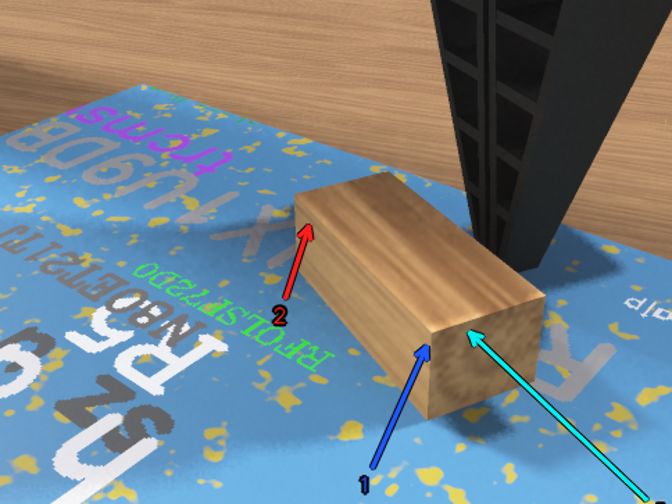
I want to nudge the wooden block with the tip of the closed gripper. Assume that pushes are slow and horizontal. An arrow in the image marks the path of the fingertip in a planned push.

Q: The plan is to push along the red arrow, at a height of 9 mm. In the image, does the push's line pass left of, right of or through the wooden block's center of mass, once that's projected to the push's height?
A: Left of it

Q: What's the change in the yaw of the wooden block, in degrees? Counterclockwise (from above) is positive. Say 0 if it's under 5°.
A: -17
